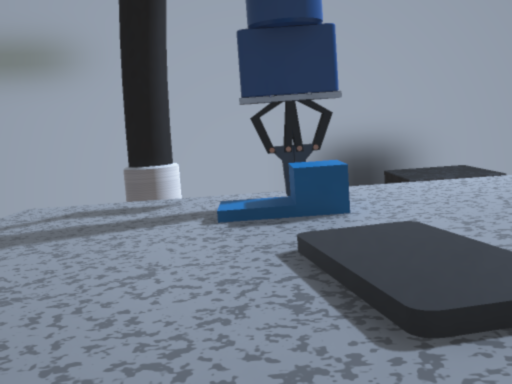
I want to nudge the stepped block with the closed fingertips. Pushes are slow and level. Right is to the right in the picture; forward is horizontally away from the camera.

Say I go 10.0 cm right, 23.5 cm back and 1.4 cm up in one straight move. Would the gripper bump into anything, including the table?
Yes
